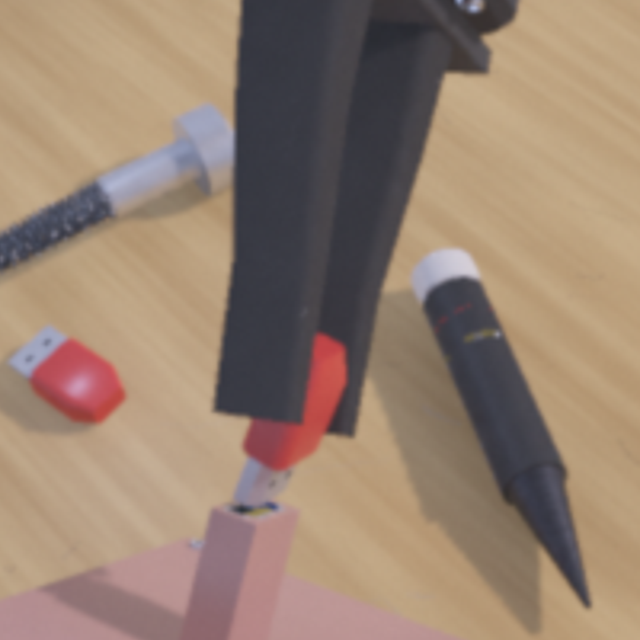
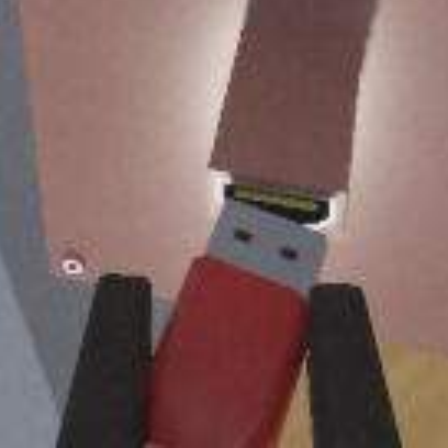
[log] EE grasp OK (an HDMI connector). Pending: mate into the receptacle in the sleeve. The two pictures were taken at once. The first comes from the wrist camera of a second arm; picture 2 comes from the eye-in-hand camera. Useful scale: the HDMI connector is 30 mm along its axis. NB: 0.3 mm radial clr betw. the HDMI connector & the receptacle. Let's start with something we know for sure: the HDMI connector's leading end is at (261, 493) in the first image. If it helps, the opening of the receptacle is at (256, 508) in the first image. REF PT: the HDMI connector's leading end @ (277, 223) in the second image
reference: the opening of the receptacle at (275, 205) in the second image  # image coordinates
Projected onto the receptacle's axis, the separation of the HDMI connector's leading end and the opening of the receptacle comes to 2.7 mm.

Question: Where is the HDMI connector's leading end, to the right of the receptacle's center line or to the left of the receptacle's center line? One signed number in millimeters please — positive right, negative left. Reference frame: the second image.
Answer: 0.7
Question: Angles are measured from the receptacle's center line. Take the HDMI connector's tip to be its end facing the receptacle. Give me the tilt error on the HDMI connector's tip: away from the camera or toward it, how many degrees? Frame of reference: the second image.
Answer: Toward the camera, 13°
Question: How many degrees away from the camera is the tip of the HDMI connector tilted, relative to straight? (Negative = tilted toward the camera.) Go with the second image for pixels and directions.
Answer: -13°
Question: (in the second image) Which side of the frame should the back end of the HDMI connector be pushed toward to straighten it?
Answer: Right
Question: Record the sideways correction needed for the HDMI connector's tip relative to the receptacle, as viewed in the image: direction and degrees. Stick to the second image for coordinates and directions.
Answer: Left, 10°
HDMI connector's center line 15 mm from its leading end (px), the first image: (290, 421)
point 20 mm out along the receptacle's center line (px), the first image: (284, 399)
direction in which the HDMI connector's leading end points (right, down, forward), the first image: [-0.39, 0.80, 0.45]
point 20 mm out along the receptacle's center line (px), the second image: (250, 348)
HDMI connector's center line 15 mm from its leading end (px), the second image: (236, 338)
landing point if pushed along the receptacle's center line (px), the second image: (280, 206)
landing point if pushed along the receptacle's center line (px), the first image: (258, 507)
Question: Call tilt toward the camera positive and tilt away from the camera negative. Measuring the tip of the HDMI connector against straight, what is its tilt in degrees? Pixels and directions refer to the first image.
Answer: -15°
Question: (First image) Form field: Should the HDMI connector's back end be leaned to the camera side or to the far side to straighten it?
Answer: The back end should be leaned 15° to the far side.
